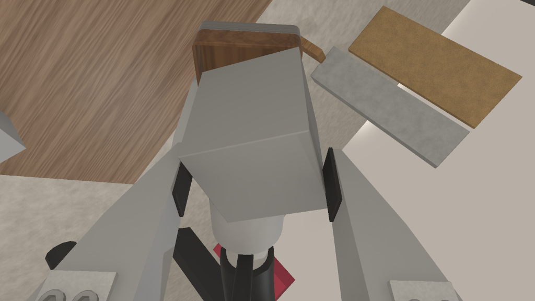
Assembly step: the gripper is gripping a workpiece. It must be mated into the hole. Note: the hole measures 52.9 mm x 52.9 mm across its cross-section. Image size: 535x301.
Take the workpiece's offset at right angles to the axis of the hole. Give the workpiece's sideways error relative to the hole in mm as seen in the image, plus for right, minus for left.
+9.3 mm

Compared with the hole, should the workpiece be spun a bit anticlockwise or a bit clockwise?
clockwise

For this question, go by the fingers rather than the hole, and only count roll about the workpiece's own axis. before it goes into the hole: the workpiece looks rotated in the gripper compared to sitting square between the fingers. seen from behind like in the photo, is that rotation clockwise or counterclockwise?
counterclockwise
